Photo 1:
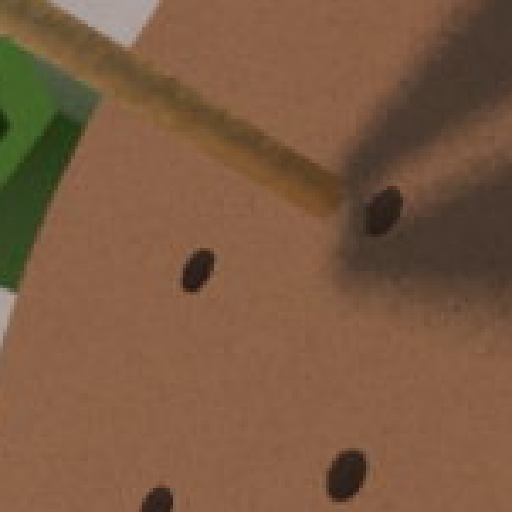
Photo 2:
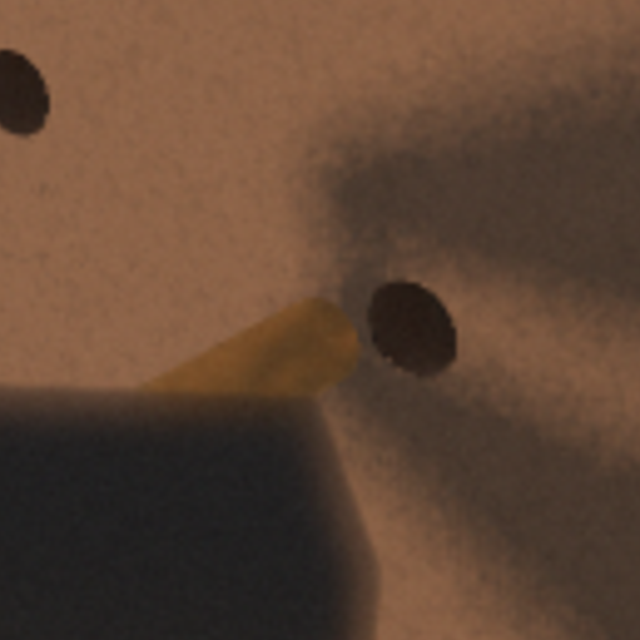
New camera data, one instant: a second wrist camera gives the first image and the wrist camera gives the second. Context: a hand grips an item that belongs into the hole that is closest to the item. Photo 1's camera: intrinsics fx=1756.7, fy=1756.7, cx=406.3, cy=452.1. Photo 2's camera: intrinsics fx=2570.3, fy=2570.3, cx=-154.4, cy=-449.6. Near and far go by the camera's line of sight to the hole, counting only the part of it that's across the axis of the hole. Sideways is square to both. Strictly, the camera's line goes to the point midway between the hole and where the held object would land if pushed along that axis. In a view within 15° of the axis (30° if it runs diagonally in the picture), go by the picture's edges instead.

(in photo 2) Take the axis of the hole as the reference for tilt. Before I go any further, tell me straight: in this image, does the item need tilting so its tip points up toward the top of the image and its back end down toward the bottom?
Yes
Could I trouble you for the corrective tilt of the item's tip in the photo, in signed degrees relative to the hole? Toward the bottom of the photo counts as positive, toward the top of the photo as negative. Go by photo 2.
-4°
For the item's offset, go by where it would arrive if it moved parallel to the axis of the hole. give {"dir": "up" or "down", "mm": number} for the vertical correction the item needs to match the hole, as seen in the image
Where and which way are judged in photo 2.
{"dir": "down", "mm": 2.5}
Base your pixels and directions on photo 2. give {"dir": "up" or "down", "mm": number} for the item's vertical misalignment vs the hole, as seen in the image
{"dir": "up", "mm": 2.5}
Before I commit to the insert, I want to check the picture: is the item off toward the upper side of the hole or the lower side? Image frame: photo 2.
It's off toward the upper side in the picture.
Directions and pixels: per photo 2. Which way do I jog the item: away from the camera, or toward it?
toward
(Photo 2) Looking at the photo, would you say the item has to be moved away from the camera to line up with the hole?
No
